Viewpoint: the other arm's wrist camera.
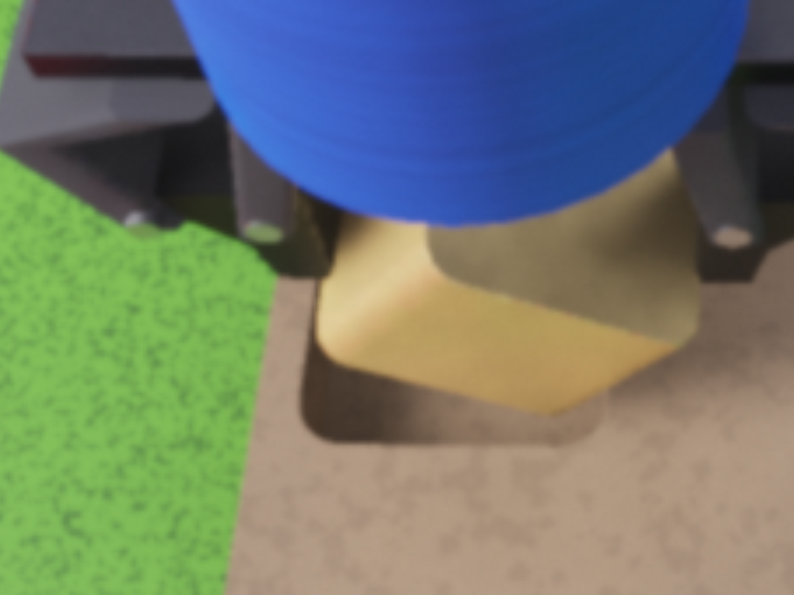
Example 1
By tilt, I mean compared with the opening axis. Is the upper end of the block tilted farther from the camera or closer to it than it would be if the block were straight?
closer
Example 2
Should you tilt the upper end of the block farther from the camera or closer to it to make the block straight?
farther
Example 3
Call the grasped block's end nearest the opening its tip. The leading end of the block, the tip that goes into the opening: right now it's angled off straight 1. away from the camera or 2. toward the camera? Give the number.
1
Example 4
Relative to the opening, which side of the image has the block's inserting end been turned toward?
Left
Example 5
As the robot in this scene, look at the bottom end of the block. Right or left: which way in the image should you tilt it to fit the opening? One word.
right
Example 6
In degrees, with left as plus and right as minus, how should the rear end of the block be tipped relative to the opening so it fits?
+31.8°
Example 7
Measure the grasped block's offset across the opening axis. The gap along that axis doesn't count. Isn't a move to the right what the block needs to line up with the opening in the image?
No
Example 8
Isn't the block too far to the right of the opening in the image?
Yes
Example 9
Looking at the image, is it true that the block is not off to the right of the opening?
No
